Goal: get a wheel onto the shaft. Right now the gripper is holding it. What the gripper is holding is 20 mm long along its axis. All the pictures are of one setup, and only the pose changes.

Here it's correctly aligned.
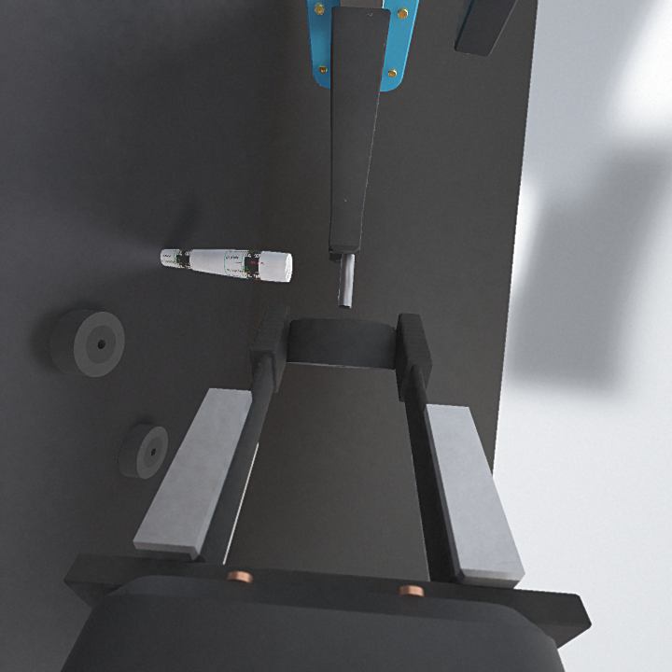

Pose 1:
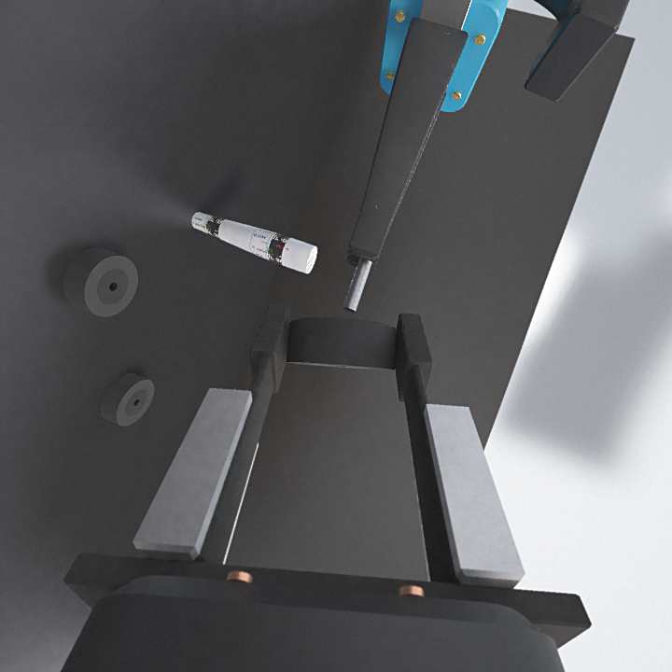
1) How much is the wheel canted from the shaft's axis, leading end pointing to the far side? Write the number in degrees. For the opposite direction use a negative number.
0.0
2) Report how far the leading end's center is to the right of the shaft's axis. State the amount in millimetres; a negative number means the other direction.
0

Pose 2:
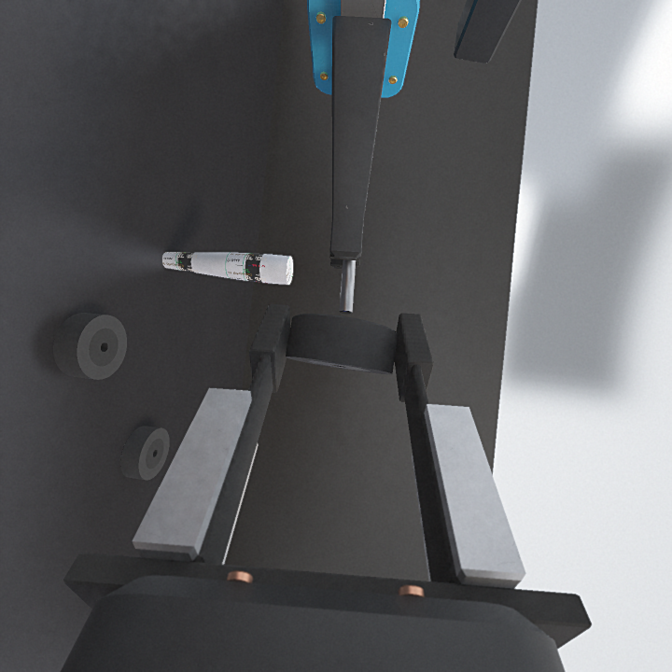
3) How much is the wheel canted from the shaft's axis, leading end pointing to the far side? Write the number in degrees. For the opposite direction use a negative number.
1.3
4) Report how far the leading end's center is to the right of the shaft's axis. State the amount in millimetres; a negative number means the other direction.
0

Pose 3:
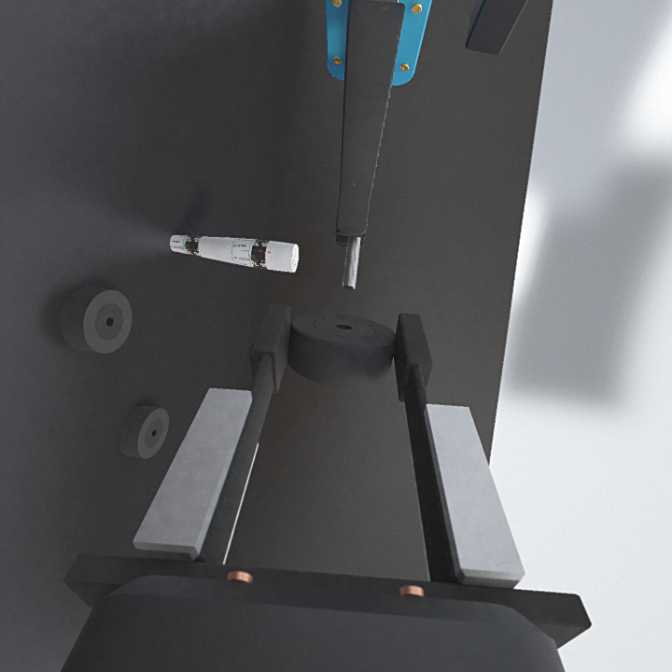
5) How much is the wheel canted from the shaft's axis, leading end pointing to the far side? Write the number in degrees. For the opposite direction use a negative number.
-24.5
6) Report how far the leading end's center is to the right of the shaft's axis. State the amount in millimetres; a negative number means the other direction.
0
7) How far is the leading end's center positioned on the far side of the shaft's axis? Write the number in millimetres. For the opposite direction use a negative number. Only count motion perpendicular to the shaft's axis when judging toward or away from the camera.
-5

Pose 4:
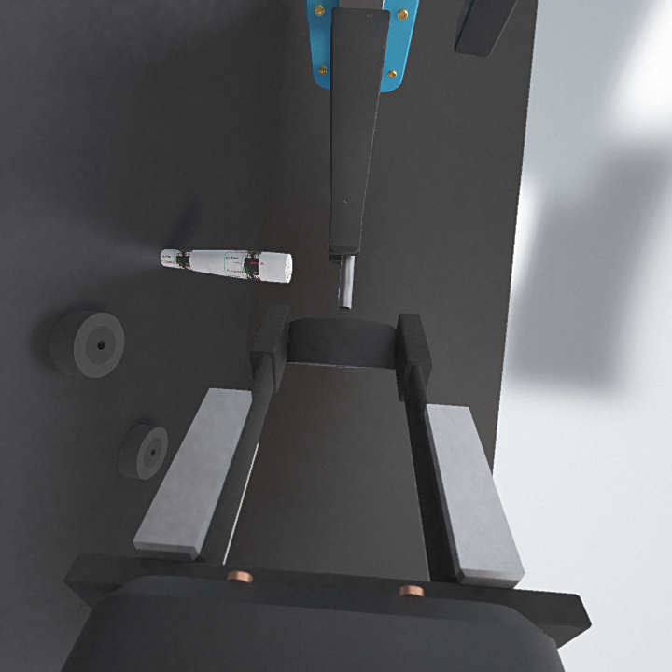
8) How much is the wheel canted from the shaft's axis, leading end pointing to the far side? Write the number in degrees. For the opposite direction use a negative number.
0.0
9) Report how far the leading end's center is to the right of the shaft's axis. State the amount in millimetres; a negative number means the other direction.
0

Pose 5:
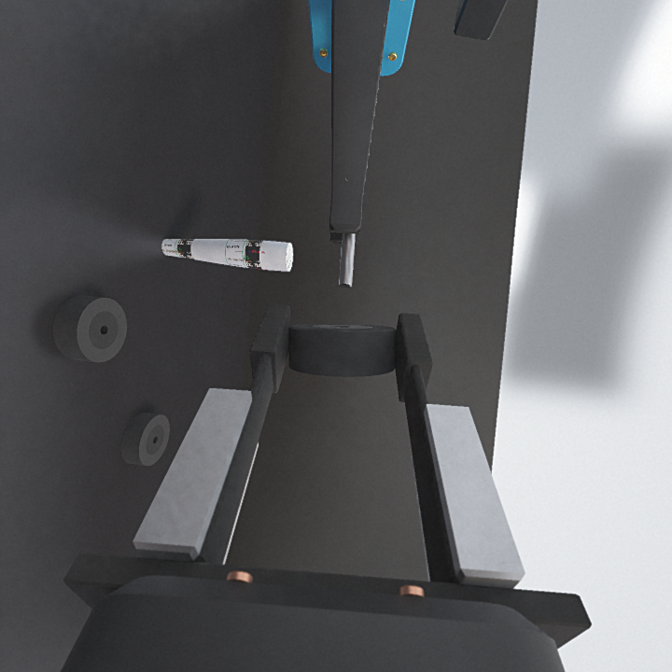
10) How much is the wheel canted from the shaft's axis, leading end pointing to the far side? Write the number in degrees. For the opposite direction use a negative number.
-11.2
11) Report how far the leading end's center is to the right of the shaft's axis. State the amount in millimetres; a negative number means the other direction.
0
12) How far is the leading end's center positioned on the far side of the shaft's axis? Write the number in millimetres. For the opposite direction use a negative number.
-1
